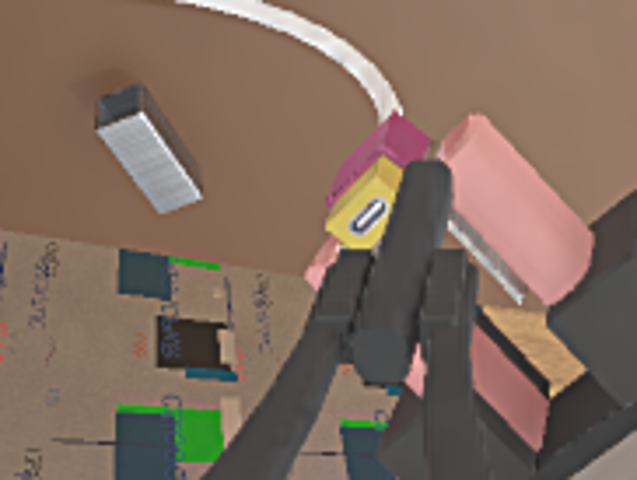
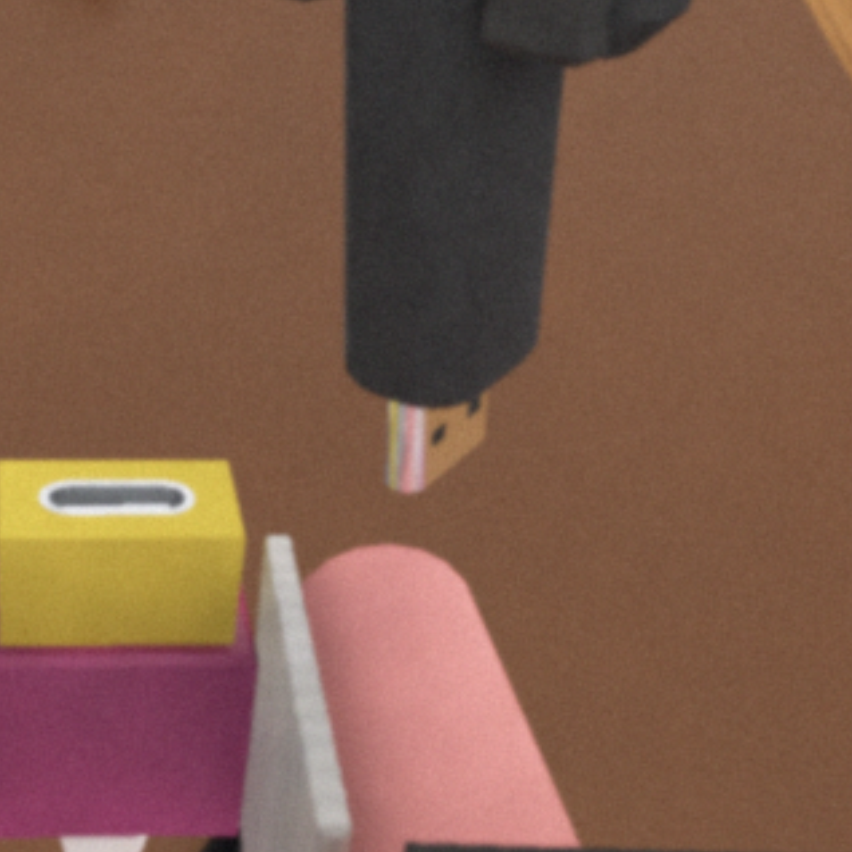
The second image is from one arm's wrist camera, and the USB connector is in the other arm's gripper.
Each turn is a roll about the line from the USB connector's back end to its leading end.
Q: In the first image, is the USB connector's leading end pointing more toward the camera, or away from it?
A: Away

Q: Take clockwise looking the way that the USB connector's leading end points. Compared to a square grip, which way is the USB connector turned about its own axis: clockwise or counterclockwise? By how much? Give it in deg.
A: 0°

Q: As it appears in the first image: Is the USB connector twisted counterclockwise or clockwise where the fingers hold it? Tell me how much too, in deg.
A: 0°
